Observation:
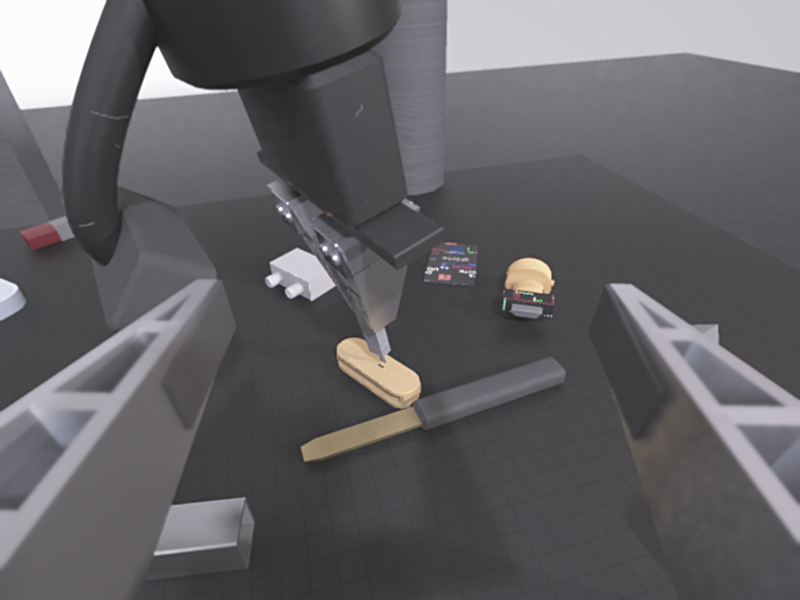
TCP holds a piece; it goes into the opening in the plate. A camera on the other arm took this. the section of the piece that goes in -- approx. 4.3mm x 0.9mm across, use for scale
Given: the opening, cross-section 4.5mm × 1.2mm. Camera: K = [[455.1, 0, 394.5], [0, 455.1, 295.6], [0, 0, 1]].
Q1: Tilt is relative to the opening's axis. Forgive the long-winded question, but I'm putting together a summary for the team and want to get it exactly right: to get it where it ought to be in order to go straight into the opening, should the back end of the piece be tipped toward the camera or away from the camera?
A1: Away

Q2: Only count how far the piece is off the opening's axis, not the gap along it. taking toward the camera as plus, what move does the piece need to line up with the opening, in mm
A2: +2.1 mm

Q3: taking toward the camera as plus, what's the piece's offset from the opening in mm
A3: -2.1 mm

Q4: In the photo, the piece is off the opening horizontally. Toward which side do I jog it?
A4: The left side

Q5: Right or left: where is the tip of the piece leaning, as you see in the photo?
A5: right
